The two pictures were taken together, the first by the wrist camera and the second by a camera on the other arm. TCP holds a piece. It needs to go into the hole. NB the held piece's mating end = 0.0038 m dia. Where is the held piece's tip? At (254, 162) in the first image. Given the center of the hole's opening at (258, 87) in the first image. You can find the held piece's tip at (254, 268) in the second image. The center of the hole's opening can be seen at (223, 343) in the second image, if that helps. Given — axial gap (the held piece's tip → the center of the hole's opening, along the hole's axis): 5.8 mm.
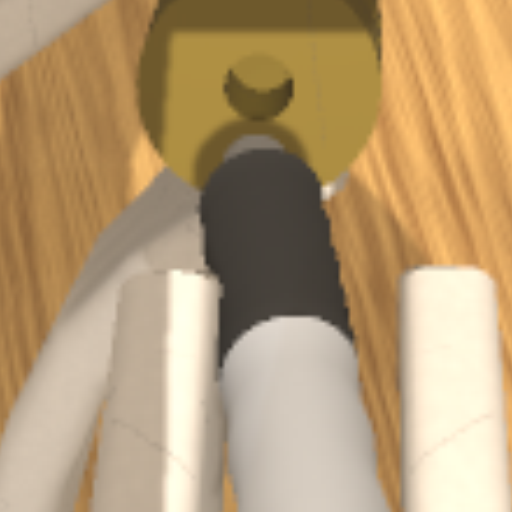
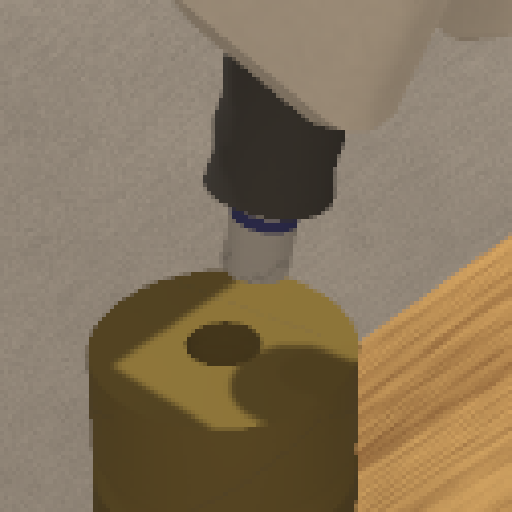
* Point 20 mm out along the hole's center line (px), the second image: (219, 23)
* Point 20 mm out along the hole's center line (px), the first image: (237, 234)

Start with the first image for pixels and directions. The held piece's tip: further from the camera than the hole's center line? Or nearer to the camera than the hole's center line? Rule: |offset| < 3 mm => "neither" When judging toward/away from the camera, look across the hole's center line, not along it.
neither
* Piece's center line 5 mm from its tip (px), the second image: (269, 186)
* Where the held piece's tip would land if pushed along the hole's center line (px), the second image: (255, 357)

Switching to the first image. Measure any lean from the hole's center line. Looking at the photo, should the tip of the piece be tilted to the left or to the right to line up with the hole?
To the right.
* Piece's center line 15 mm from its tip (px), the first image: (278, 308)
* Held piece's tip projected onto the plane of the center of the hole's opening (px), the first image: (260, 122)

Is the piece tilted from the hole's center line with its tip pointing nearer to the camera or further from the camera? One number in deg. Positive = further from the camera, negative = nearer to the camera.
-4

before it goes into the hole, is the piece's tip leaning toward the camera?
yes
